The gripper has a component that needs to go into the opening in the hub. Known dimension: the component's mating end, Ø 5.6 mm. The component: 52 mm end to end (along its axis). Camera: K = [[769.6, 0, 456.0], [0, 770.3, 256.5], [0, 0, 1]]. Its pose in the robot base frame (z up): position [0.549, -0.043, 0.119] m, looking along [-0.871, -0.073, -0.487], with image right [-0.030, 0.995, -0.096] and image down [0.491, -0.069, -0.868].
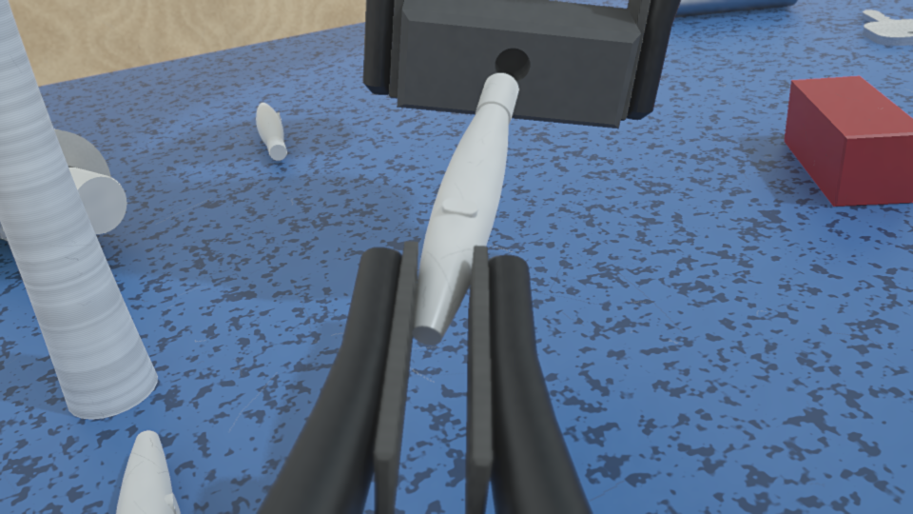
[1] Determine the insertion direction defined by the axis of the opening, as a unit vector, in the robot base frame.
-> [-1.00, 0.00, 0.08]
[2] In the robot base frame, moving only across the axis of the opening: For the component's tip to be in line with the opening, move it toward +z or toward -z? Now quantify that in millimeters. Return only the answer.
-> -z, 0.3 mm
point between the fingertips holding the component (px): (444, 276)
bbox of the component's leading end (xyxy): [485, 72, 518, 101]
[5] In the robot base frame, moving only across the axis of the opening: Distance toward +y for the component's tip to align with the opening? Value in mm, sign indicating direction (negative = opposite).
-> 2.1
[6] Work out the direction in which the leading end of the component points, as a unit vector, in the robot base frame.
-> [-0.94, 0.21, 0.27]
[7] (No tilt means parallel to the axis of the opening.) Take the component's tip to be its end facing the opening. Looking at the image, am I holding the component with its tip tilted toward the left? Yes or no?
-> No
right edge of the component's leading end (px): (518, 87)
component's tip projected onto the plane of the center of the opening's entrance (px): (500, 64)
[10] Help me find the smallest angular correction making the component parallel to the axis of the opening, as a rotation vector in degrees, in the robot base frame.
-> [1, -11, 12]
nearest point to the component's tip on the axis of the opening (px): (514, 88)
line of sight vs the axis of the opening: 20 degrees
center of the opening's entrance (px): (512, 65)
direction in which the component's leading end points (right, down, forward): [0.21, -0.71, 0.68]
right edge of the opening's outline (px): (530, 63)
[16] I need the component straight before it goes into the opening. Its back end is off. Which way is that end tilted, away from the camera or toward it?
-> Away from the camera.
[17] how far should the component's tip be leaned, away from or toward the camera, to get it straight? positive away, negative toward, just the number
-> +11°
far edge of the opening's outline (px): (513, 82)
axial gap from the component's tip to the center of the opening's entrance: 10.4 mm
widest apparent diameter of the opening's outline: 36 px
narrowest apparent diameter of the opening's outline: 34 px
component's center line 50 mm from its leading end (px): (431, 321)
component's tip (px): (501, 87)
